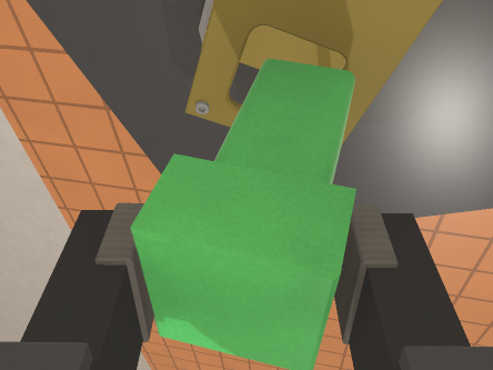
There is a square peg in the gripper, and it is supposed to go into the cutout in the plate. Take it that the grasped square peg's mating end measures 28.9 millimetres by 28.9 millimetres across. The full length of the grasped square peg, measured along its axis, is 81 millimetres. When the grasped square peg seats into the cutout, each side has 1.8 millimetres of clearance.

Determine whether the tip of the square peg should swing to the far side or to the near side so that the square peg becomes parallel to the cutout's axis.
Near side

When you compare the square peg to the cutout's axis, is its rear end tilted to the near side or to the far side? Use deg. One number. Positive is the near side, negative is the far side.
6.9

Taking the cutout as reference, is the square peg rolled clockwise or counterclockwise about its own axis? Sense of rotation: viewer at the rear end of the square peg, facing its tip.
Counterclockwise

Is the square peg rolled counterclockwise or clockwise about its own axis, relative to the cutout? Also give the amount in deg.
18.5 deg counterclockwise

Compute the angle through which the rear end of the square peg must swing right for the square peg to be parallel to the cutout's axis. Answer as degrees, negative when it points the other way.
9.4

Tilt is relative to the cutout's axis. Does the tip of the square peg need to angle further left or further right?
Further left

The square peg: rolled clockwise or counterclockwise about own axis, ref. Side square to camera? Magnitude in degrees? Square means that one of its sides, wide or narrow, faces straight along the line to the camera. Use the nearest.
10.9 deg counterclockwise

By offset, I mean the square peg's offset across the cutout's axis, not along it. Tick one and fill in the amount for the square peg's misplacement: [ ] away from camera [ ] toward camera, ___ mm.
Away from camera, 1.0 mm

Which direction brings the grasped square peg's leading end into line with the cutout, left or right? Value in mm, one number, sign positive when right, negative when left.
-6.9

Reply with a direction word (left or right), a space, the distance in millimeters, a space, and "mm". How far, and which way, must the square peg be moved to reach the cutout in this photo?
left 6.9 mm

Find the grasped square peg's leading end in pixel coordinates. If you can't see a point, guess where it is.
(303, 107)

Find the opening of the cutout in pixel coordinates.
(284, 83)

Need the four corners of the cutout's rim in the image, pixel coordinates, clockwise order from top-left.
(254, 22), (352, 59), (308, 133), (224, 105)

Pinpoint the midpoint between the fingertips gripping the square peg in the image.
(247, 247)

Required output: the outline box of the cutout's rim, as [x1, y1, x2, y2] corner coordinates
[224, 22, 352, 133]

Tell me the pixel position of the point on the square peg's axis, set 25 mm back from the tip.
(286, 154)

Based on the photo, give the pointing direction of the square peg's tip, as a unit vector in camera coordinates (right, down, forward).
[0.26, -0.75, 0.60]

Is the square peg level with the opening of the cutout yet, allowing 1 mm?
No

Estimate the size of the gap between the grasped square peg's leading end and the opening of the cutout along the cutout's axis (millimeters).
9.8

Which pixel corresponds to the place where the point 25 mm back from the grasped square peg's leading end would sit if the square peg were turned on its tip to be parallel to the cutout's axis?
(300, 163)

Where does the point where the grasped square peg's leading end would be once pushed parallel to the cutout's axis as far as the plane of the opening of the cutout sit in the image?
(304, 87)
